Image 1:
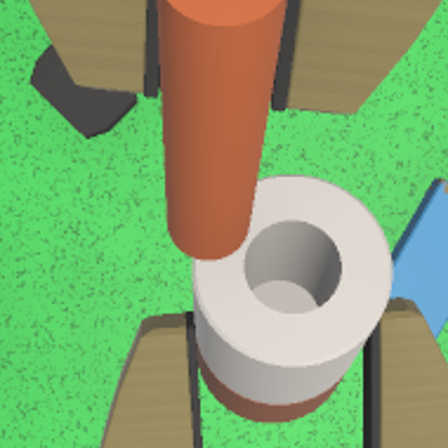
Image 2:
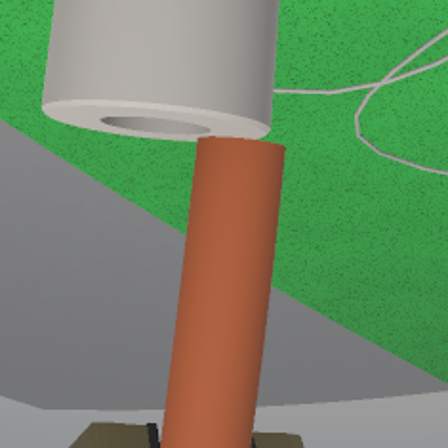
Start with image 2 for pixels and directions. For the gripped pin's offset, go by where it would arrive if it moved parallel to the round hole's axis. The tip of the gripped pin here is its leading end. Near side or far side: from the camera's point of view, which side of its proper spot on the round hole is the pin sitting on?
Far side

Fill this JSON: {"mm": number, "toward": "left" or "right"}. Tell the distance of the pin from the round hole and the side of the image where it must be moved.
{"mm": 7.9, "toward": "left"}
